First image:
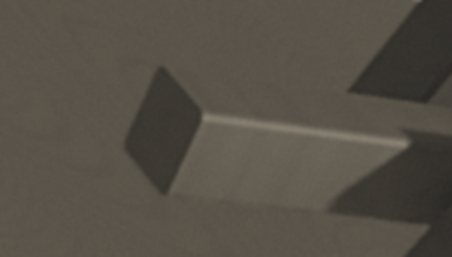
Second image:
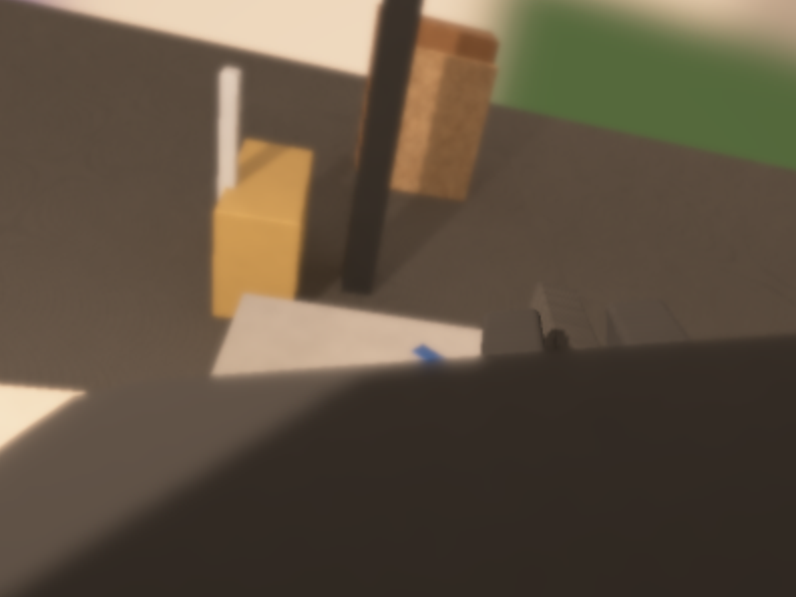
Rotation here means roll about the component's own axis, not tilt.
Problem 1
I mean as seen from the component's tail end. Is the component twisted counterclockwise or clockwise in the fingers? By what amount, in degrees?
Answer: Clockwise, 20°
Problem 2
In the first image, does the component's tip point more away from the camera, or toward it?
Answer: Toward
